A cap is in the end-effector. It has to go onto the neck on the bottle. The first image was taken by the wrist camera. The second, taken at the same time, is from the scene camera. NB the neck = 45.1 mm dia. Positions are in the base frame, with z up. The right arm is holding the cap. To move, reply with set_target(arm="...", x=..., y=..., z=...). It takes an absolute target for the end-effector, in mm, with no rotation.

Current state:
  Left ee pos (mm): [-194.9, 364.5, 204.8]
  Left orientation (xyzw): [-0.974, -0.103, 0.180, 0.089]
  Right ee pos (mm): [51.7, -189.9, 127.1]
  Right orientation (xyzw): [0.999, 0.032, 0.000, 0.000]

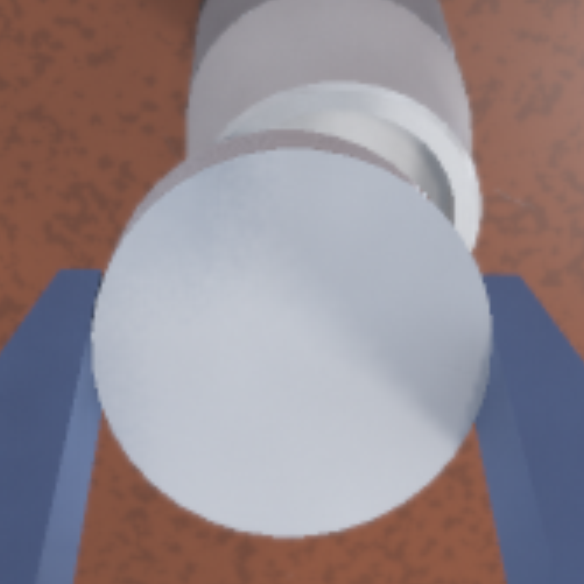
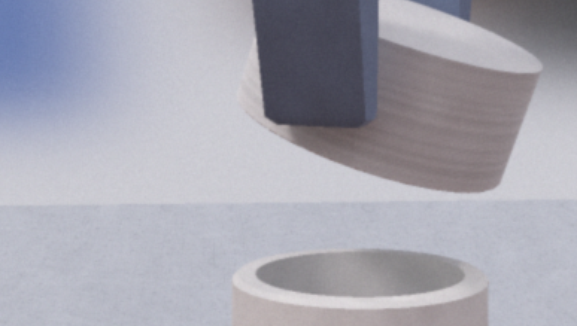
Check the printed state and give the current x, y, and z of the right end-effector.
[51.7, -189.9, 127.1]
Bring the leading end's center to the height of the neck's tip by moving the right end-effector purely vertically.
set_target(arm="right", x=51.7, y=-189.9, z=103.6)
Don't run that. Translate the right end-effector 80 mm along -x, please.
set_target(arm="right", x=-28.3, y=-189.9, z=127.1)
